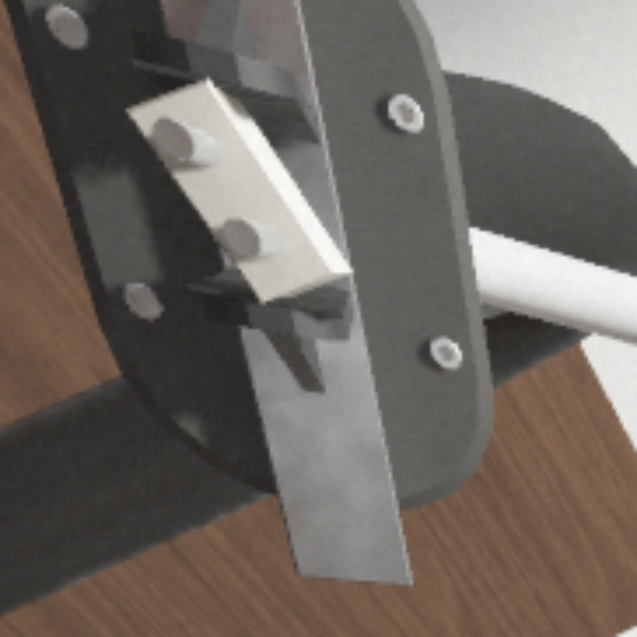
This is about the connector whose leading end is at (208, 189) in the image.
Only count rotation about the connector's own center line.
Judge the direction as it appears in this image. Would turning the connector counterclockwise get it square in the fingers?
no
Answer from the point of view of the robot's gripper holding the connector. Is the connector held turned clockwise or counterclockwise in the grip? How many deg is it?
clockwise, 28°
